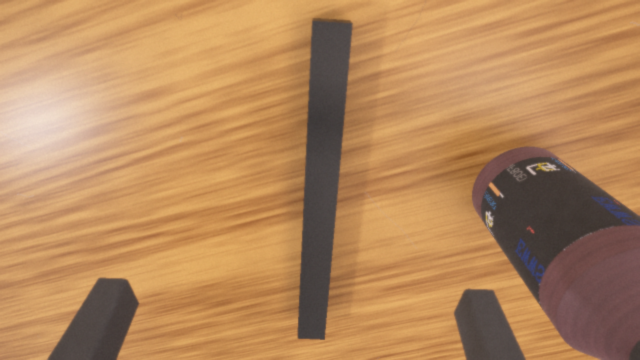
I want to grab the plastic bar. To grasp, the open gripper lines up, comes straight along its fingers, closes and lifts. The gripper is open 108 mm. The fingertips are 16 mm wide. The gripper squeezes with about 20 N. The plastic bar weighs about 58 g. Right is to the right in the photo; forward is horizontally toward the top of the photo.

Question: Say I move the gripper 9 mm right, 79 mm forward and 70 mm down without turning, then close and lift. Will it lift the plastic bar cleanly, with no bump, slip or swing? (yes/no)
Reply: no

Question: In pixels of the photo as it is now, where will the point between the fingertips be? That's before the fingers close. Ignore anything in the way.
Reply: (325, 23)

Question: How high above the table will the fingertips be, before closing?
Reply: 35 mm

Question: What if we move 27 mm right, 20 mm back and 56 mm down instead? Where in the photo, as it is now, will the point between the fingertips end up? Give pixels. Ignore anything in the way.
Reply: (361, 246)

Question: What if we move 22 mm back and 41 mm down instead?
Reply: (303, 271)

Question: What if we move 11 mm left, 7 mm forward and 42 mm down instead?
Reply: (276, 213)

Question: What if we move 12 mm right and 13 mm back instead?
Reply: (332, 326)

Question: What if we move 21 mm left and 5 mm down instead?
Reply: (237, 286)

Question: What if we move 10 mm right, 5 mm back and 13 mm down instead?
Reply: (325, 281)

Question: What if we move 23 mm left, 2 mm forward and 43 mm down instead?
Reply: (249, 223)
